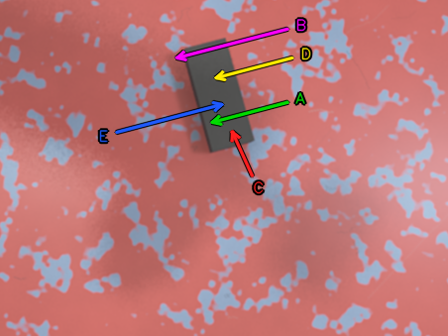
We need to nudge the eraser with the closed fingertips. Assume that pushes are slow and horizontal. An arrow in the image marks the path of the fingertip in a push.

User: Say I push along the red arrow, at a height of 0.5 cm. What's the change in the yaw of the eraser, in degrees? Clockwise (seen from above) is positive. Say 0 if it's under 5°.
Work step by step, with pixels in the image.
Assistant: The push goes from [252, 175] to [232, 131].
In the image, it goes mostly up.
The center of mass is at [217, 96].
The push's line passes through the center of mass.
Pushing up, through the center of mass, slides it with almost no turn.
Answer: 0
